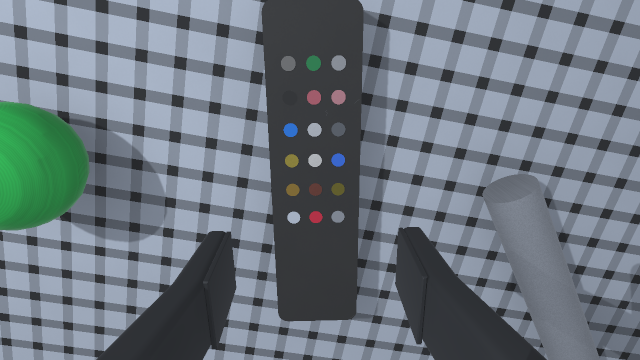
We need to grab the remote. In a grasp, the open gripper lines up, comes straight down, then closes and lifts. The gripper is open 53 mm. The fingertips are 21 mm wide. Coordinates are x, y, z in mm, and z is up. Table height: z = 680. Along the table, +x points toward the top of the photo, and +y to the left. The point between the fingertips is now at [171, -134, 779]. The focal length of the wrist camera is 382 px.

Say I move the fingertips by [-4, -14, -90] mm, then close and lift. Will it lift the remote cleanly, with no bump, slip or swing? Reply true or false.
false

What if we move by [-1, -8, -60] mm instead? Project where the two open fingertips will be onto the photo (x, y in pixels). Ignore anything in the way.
[275, 196] and [387, 194]

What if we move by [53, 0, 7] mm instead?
[214, 98] and [414, 95]
